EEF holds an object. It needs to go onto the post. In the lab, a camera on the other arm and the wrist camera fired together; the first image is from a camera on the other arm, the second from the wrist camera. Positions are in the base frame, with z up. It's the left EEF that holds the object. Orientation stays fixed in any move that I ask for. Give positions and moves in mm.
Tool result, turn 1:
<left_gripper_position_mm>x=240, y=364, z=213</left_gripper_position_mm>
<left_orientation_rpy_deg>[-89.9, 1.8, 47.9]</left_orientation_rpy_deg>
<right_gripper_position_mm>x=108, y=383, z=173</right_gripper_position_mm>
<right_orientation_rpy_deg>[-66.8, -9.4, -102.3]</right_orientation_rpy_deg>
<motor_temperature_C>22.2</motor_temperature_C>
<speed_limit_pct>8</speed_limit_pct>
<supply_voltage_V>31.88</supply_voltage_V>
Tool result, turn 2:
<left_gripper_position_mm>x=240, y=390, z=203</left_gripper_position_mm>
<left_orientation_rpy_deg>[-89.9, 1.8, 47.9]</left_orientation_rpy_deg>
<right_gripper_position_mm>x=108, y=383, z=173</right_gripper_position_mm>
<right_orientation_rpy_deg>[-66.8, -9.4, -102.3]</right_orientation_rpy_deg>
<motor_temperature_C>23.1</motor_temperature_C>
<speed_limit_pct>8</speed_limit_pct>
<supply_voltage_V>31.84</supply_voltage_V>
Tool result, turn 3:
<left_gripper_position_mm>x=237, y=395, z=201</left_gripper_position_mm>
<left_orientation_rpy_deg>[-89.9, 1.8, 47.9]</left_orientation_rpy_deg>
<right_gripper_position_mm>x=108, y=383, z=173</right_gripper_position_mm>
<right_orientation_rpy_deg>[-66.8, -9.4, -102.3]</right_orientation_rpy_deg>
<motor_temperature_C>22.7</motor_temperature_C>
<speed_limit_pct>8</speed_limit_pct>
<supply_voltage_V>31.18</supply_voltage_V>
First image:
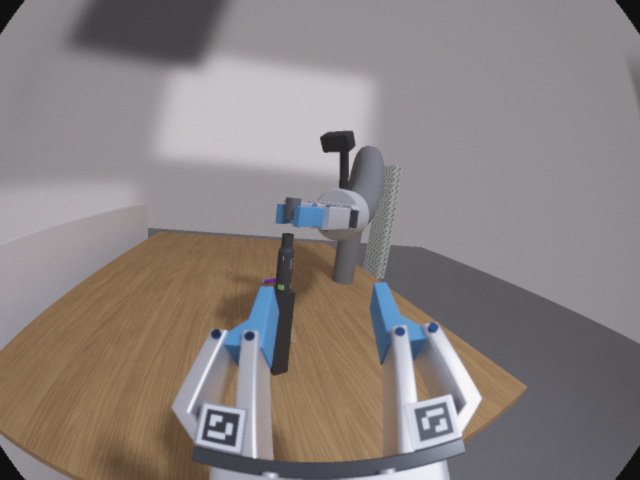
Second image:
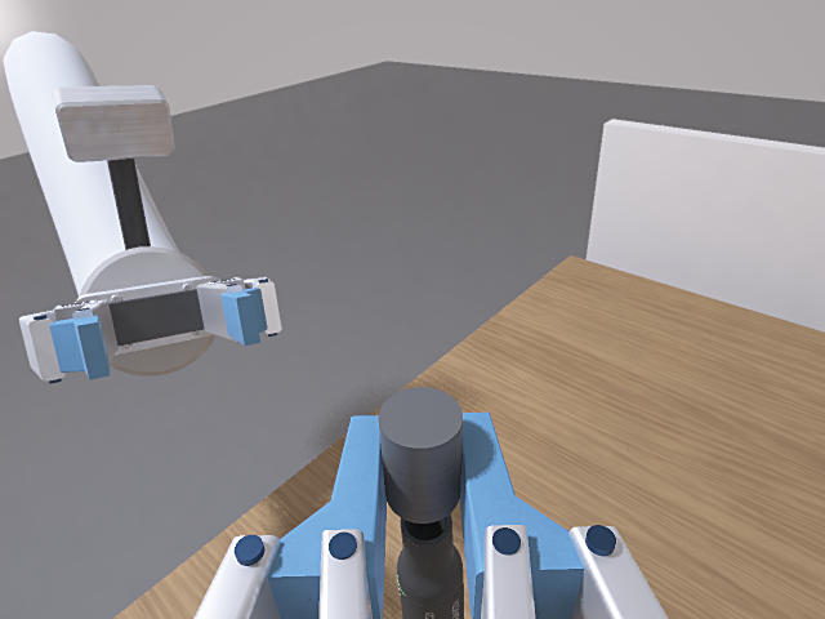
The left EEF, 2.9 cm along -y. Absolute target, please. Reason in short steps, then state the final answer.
Now at x=237, y=395, z=201
Move by x=0, y=-29, z=0
x: 237 + 0 = 237
y: 395 - 29 = 366
z: 201 + 0 = 201
Final answer: x=237, y=366, z=201
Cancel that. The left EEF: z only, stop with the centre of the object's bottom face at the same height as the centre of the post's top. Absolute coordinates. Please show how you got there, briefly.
Now at x=237, y=395, z=201
Move by x=0, y=0, z=-15
x: 237 + 0 = 237
y: 395 + 0 = 395
z: 201 - 15 = 186
Final answer: x=237, y=395, z=186
